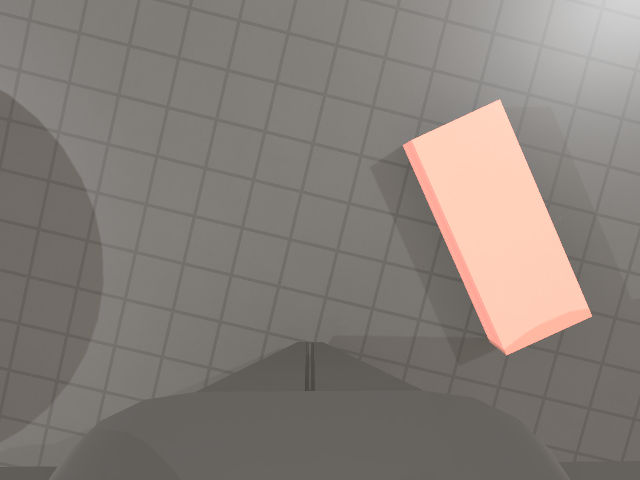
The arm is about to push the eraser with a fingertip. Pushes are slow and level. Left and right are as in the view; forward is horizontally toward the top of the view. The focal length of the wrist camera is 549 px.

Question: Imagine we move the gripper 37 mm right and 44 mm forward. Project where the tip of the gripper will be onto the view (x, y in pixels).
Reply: (462, 188)

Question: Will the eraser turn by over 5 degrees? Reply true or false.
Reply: true
